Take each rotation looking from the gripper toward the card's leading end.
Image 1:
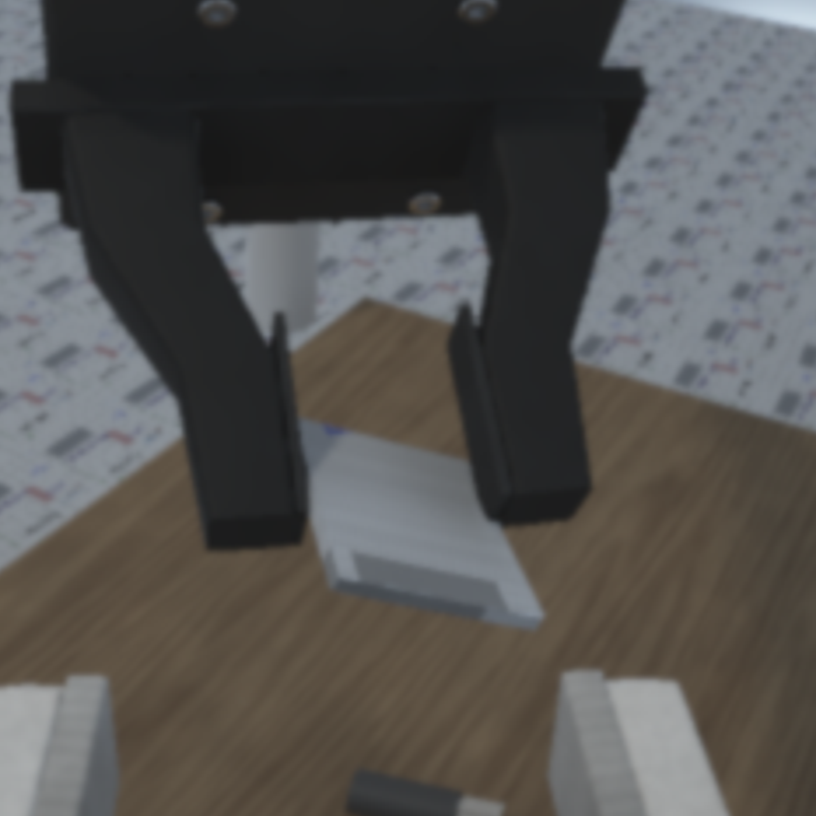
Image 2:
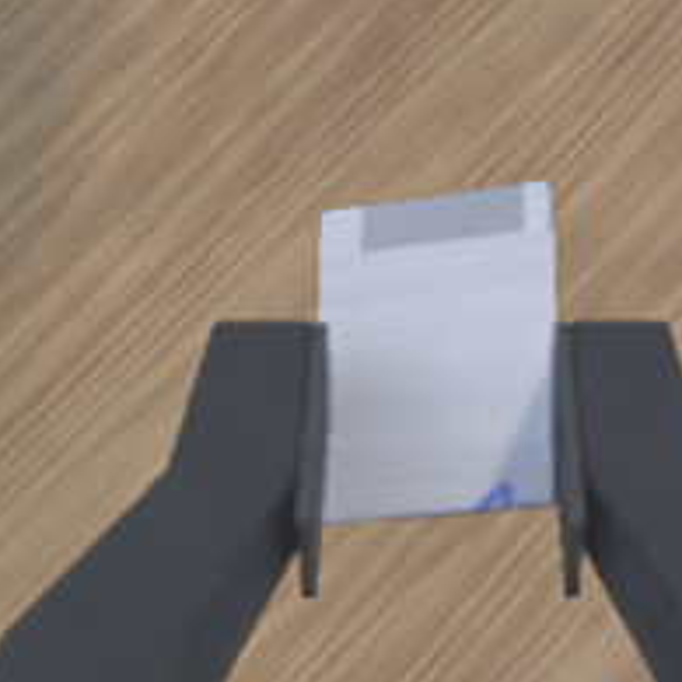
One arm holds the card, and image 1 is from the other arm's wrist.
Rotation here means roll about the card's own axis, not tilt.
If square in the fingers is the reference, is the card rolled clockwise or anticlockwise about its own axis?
Anticlockwise
